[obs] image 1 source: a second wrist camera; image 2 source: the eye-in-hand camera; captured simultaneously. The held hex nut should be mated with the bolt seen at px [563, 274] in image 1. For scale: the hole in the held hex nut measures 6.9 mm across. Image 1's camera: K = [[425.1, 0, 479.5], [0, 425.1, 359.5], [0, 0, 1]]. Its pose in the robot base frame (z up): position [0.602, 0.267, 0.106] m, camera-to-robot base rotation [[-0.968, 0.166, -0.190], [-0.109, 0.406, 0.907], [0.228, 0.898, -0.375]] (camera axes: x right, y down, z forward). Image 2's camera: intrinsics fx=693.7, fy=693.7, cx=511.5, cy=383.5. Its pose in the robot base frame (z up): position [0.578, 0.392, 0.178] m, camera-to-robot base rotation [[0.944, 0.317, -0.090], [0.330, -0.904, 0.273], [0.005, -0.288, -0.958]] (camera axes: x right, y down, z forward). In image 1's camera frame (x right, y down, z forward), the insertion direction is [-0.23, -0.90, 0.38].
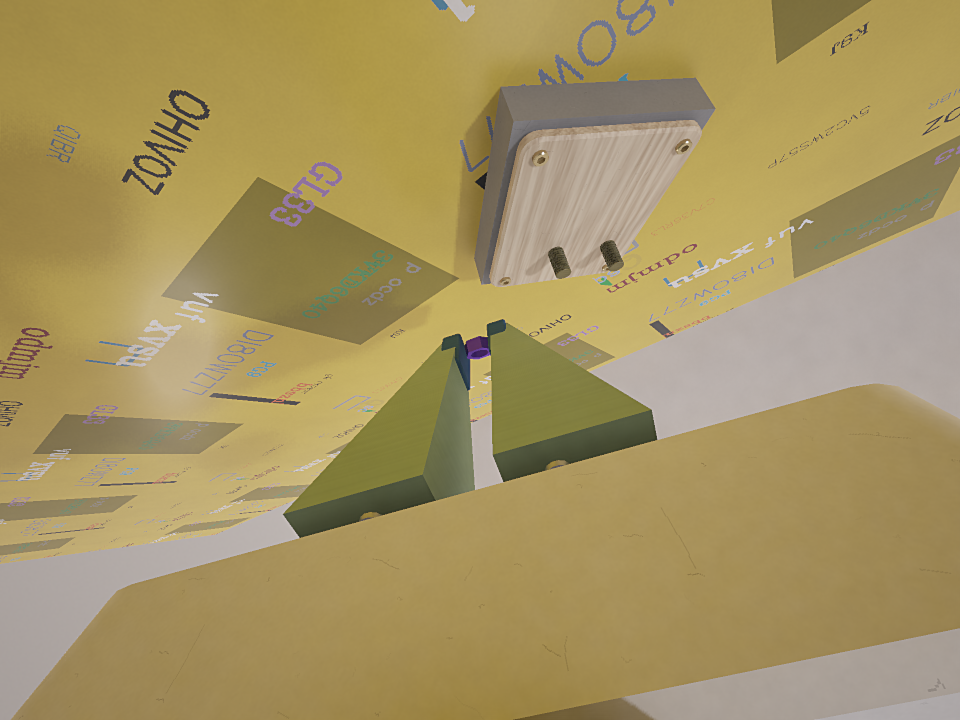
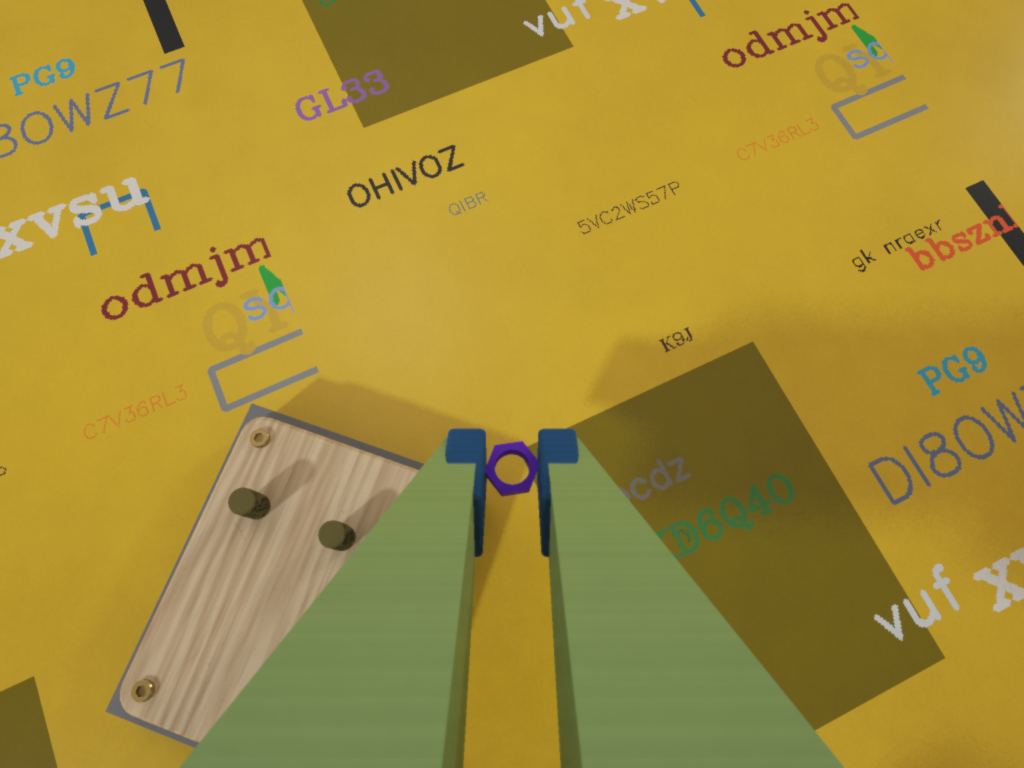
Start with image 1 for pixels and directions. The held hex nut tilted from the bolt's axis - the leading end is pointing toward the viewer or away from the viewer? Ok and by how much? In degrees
0°

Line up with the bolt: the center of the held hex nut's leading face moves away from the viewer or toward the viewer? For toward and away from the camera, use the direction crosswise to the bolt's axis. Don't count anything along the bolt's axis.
toward

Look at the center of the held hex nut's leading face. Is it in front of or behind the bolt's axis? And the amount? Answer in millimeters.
behind, 11.6 mm
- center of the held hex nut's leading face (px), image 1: [477, 342]
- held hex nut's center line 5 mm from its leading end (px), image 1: [479, 353]
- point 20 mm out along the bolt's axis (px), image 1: [581, 322]
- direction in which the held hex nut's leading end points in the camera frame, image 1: [-0.21, -0.90, 0.37]
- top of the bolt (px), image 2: [331, 533]
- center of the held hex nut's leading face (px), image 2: [511, 471]
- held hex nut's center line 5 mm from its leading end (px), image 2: [512, 466]
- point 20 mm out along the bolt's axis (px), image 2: [305, 525]
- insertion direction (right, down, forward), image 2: [-0.01, 0.29, 0.96]
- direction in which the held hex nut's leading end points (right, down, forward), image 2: [-0.02, 0.29, 0.96]
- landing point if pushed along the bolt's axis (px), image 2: [511, 478]
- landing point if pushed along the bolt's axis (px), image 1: [471, 319]
